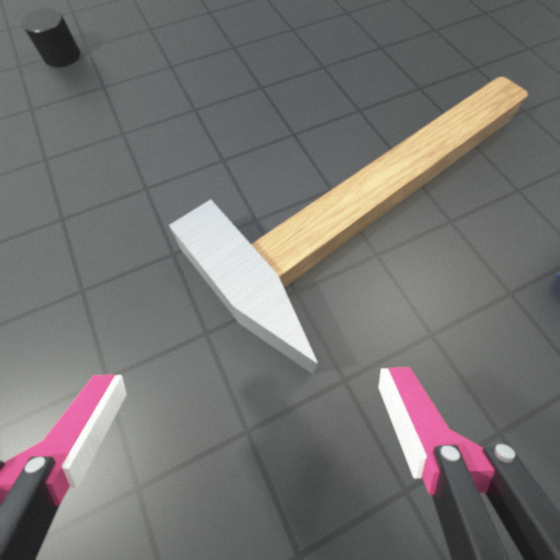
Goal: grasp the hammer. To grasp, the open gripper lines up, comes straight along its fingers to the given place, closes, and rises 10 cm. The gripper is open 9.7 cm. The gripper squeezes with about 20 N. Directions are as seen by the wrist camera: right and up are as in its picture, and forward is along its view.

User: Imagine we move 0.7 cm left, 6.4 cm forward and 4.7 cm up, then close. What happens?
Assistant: It slips out of the fingers as they lift.

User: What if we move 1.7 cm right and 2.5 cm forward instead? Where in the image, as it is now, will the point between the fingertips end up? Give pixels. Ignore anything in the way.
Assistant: (293, 365)

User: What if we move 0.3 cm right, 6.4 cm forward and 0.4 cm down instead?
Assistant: (267, 356)

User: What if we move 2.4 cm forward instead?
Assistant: (256, 365)
